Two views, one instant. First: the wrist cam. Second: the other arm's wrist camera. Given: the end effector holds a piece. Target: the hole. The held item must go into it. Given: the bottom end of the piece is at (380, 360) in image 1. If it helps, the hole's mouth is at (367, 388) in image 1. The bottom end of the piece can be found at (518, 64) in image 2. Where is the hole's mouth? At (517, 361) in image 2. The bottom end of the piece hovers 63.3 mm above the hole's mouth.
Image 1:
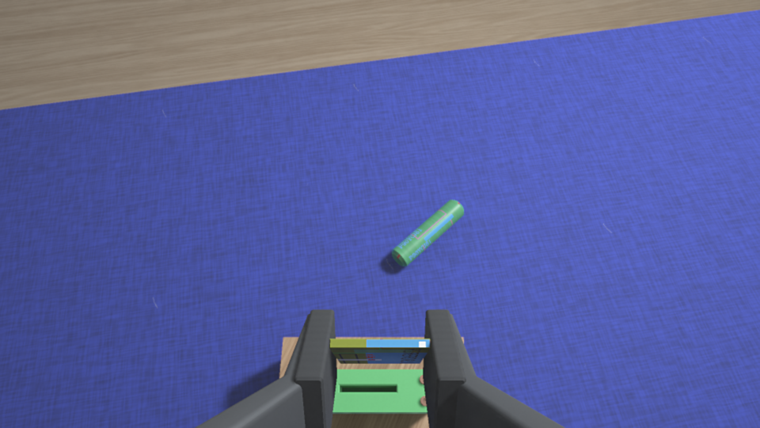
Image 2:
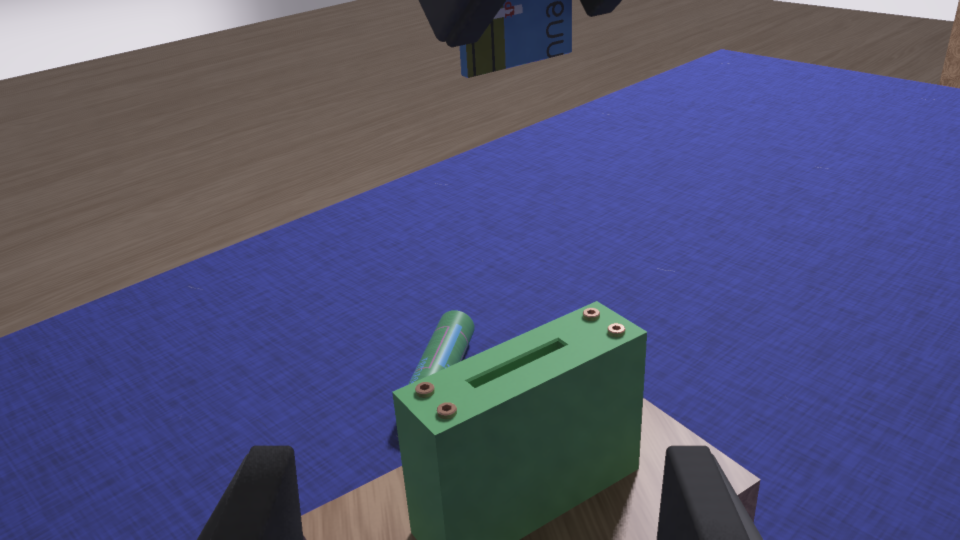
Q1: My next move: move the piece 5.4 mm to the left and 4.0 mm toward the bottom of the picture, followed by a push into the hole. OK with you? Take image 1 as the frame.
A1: Yes. It's already straight, so go ahead.
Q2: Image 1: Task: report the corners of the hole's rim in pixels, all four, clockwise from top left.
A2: (339, 385), (396, 385), (396, 392), (339, 392)
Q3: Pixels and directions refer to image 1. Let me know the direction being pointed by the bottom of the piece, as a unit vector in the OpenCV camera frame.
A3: [0.00, 0.43, 0.90]
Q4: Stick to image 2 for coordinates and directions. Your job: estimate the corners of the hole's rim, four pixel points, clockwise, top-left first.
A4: (467, 380), (557, 339), (565, 344), (474, 386)
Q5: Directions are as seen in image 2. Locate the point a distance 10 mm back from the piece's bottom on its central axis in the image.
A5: (516, 8)
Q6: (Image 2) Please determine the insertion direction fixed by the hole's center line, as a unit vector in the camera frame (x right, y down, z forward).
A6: [0.05, 0.87, 0.49]
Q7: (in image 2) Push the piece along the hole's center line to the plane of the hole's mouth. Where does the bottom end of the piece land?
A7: (526, 344)
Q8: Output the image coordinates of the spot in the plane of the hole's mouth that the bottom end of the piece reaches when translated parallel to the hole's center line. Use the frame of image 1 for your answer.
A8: (380, 378)
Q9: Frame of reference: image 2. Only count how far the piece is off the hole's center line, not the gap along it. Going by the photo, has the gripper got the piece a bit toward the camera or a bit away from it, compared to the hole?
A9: A bit away from the camera, 6.4 mm.
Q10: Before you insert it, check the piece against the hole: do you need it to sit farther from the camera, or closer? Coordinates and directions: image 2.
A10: Closer
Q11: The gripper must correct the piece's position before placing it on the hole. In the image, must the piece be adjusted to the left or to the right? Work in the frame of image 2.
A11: To the left
